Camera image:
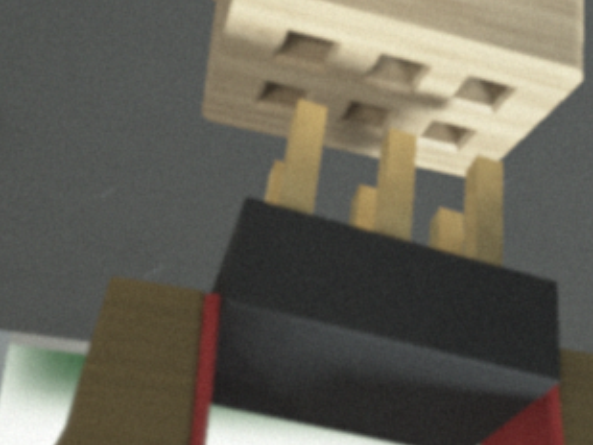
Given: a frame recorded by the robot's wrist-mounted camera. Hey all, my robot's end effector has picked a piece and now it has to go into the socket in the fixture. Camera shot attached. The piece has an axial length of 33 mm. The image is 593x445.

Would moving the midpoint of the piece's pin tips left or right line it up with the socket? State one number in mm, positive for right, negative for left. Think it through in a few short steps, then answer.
Leading end at (382, 169), socket at (380, 97)
Gap along the axis ≈ 10.0 mm
Pushed straight in, it lands at (387, 103)
Its miss has a component of 7.2 px right
Scale that way ≈ 7.35 px/mm
Offset = 7.2 / 7.35 = 1.0 mm
So: -1.0
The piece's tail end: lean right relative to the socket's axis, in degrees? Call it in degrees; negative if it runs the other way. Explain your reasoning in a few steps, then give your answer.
Leading end at (382, 169)
30 mm back along its center line: (365, 366)
If it were straight, that would be at (368, 387)
The difference has a component of 4.5 px left
At about 8.26 px/mm, that's 4.5 / 8.26 = 0.5 mm
Its tail end leans asin(0.5 / 30) = 1° that way, so its leading end points right
So: -1
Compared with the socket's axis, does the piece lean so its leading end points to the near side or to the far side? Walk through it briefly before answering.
If it were straight, the piece would be seen about 63° from end-on
It's seen about 49° from end-on
Its tail end leans 63 - 49 = 14° to the near side, so its leading end points to the far side
So: far side
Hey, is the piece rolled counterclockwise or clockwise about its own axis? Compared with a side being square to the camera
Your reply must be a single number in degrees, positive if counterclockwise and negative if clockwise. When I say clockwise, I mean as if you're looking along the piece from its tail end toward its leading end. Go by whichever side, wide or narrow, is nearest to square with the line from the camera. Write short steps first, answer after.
Across its leading end, its midline runs from (283, 139) to (476, 196)
Square to the camera, that would run from (280, 160) to (485, 178)
So it's rolled about 17° clockwise
So: -17
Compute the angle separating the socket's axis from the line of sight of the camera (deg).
59°
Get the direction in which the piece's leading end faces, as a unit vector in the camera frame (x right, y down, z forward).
[0.08, -0.87, 0.48]
